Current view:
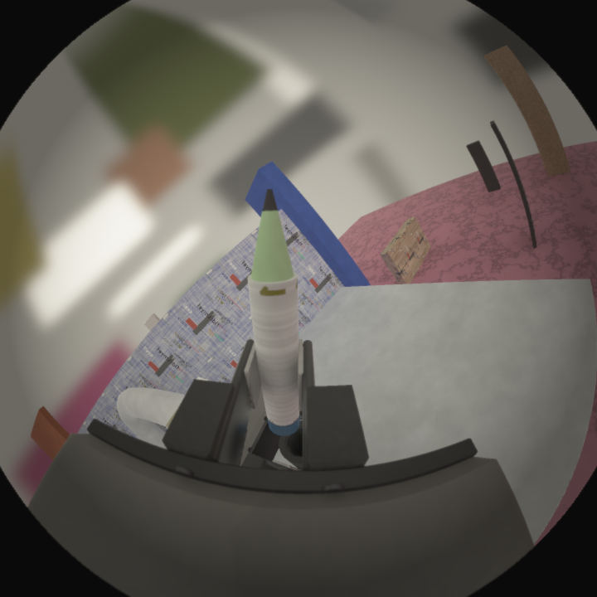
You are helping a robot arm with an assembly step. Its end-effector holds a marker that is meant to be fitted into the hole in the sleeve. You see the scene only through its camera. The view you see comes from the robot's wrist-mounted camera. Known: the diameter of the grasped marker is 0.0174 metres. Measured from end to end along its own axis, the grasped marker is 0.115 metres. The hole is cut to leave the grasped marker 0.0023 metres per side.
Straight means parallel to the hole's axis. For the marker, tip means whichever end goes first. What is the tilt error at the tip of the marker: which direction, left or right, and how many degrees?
Left, 17°
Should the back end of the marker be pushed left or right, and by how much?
Left, 17°
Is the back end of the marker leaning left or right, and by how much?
Right, 17°
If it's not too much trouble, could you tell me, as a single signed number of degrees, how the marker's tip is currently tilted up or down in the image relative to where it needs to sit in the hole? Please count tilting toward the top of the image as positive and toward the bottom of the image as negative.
-6°
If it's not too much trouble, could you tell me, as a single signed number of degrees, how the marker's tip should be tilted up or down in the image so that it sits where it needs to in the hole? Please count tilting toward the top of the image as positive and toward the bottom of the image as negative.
+6°
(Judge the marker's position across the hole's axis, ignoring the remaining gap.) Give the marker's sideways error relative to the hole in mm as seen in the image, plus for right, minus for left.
-3.0 mm
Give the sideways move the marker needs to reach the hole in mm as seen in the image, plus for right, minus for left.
+3.0 mm
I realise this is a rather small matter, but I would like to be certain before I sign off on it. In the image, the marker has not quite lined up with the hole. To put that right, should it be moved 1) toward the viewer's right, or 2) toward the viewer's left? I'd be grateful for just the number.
1
